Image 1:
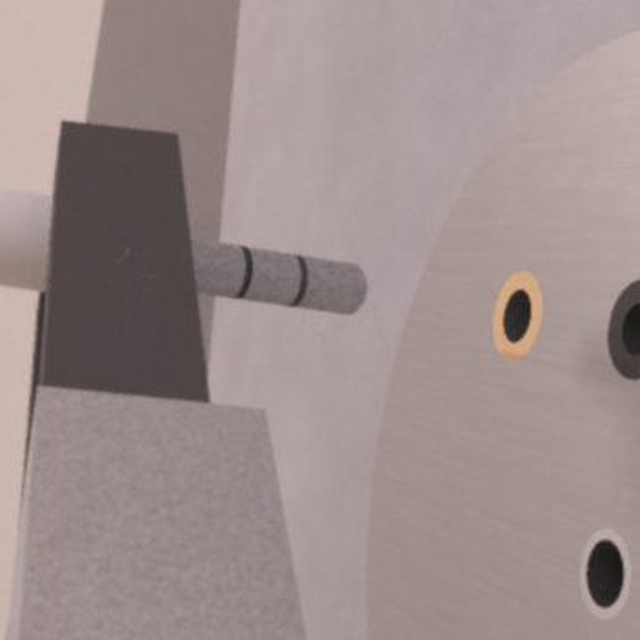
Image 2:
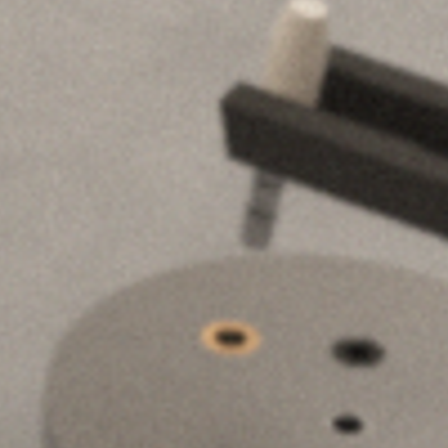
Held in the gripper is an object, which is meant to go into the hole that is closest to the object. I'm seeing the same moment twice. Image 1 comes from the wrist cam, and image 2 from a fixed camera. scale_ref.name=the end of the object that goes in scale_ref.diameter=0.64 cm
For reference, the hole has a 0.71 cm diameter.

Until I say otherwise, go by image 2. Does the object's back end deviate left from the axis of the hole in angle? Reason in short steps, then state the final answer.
Tip at (254, 244)
50 mm back along its center line: (301, 37)
If it were straight, that would be at (269, 19)
The difference has a component of 33.8 px right
At about 5.27 px/mm, that's 33.8 / 5.27 = 6.4 mm
Its back end leans asin(6.4 / 50) = 7° that way, so its tip points left
So: no
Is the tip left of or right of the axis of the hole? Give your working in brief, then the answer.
Tip at (254, 244), hole at (230, 338)
Gap along the axis ≈ 24.2 mm
Pushed straight in, it lands at (247, 344)
Its miss has a component of 17.0 px right
Scale that way ≈ 4.87 px/mm
Offset = 17.0 / 4.87 = 3.5 mm
So: right
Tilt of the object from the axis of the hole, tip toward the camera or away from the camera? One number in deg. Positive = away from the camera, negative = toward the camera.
5
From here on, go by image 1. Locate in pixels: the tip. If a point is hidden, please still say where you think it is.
(358, 290)
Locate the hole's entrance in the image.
(517, 316)
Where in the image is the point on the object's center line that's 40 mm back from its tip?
(58, 245)
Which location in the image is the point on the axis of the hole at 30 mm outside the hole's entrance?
(307, 265)
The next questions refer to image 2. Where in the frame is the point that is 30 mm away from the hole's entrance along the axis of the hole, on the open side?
(238, 212)
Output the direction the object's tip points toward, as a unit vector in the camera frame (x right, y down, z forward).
[-0.25, 0.68, 0.69]
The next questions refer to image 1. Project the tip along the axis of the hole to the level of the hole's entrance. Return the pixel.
(529, 331)
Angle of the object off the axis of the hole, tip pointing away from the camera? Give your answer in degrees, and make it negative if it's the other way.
8
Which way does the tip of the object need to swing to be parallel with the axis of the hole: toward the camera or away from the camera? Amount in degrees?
toward, 8°
